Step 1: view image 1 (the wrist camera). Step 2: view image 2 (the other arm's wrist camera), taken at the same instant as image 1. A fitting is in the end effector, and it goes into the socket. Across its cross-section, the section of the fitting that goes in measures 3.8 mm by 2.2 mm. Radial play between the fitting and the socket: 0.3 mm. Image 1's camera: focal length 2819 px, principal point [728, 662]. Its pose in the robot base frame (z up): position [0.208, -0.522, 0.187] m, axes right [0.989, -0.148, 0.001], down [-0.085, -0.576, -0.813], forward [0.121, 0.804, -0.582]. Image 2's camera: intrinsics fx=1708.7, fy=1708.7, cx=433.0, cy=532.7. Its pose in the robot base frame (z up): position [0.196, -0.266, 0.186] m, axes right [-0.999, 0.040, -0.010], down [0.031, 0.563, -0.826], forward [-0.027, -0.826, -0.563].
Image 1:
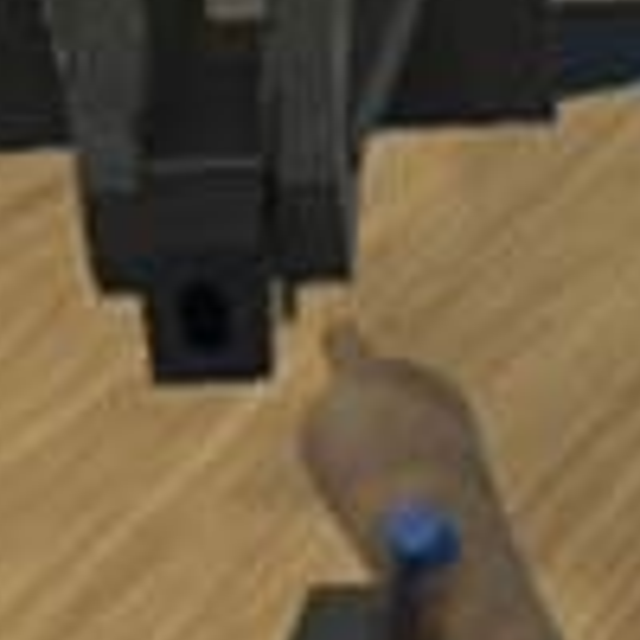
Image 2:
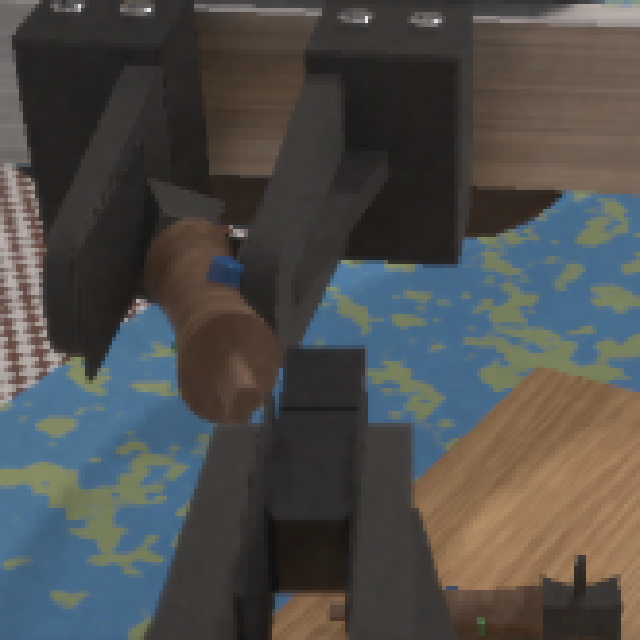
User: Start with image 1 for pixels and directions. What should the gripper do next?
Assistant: Swing the fitting's back end 15° left and 5° towards the camera, pivoting on its leading end. Roll it 22° clockwise, as seen from its back end. Move the fitting 0.0073 m left and 0.0008 m towards the camera. Then slide it straight in.
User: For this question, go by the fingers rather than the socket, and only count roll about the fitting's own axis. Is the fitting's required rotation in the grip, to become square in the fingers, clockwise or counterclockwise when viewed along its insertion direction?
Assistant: Clockwise
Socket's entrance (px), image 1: [204, 318]
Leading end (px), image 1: [345, 346]
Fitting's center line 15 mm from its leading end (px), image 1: [424, 518]
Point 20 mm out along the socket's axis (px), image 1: [186, 525]
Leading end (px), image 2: [244, 405]
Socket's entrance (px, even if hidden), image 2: [328, 389]
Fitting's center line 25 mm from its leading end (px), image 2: [205, 307]
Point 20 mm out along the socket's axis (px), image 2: [339, 283]
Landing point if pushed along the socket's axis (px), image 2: [243, 409]
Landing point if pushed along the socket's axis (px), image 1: [345, 340]
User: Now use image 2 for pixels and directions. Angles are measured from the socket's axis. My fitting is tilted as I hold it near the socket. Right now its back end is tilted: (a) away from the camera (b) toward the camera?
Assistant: a
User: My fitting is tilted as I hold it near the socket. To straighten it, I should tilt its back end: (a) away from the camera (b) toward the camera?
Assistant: b
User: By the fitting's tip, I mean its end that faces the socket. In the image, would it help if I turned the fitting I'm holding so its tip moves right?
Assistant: No
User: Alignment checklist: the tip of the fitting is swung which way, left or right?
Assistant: right
